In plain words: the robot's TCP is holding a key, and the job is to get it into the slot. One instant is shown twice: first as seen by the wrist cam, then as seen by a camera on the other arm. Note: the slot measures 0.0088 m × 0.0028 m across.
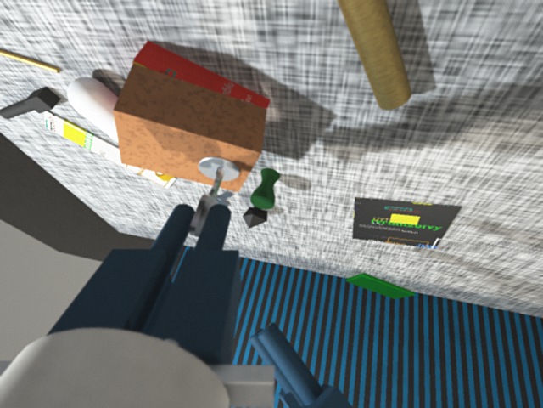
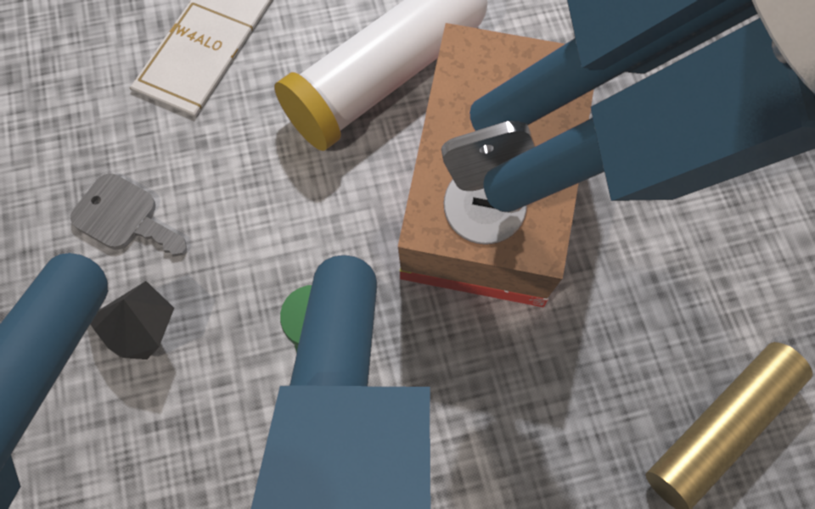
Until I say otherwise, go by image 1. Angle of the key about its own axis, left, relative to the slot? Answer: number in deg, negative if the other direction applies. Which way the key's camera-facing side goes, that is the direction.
21
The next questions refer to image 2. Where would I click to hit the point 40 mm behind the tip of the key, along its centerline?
(487, 147)
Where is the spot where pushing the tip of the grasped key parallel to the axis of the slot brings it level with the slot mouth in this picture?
(513, 211)
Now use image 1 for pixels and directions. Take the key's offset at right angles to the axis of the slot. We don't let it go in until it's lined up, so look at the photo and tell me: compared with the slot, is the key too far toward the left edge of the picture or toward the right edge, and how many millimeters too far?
Toward the right edge, 2.0 mm
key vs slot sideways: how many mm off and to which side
2.0 mm, right
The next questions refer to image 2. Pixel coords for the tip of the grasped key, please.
(514, 209)
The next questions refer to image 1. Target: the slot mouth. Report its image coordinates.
(219, 170)
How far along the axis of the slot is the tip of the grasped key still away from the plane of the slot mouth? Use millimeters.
2.6 mm
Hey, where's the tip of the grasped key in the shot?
(222, 166)
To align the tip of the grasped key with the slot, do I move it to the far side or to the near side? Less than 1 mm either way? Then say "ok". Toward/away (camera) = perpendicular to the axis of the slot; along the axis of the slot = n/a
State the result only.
Far side
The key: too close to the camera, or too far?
Too close
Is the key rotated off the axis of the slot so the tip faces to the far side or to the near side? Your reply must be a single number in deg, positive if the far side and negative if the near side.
-18
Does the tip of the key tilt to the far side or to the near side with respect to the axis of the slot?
Near side
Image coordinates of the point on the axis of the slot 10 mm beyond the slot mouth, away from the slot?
(216, 183)
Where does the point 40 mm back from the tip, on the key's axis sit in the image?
(201, 225)
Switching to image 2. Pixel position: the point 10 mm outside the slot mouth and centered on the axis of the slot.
(487, 194)
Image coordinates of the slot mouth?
(485, 203)
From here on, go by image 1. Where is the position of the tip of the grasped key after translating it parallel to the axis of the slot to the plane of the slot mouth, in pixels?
(223, 163)
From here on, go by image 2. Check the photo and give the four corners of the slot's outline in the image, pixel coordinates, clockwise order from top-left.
(473, 196), (499, 201), (497, 209), (471, 204)
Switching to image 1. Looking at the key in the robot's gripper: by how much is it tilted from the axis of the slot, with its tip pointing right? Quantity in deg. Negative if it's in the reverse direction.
9
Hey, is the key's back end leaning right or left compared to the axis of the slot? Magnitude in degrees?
Left, 9°
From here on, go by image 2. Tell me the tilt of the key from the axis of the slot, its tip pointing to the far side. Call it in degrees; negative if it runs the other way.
-6
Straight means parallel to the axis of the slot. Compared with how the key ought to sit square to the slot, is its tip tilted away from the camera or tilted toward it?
Toward it
